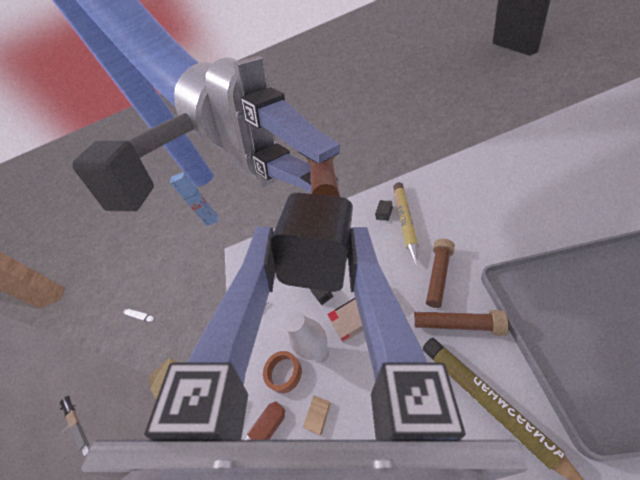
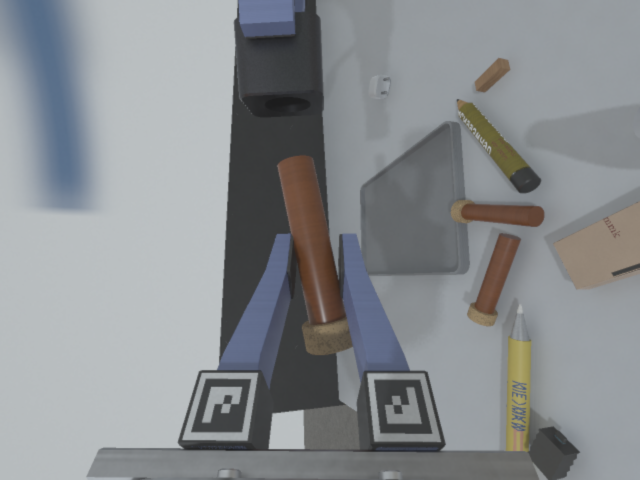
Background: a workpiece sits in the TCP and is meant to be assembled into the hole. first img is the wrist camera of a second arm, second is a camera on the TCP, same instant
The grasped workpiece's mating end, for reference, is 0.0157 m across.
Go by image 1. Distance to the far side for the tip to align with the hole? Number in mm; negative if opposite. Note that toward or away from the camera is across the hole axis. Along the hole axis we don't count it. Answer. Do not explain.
-1.7
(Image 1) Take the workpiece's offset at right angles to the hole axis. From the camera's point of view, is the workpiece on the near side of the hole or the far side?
The far side.
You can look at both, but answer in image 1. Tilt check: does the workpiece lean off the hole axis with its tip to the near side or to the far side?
Near side
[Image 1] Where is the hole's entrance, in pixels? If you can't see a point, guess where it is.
[316, 223]
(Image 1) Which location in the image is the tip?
[325, 197]
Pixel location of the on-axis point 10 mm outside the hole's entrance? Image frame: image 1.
[320, 210]
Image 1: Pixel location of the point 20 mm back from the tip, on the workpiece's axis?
[323, 181]
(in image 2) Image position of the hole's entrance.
[287, 105]
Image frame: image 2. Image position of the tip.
[295, 163]
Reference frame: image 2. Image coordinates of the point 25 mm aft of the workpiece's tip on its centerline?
[307, 219]
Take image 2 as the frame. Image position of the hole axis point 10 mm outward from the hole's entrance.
[289, 129]
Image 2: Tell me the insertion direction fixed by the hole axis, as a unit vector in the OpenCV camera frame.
[-0.04, -0.99, -0.13]
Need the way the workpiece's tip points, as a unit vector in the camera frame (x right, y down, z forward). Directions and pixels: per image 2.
[-0.21, -0.98, 0.08]
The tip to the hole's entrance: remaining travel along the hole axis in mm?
23.8 mm
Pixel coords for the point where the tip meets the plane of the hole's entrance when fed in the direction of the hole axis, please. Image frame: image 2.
[292, 105]
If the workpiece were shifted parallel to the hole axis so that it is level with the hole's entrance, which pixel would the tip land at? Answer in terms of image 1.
[317, 226]
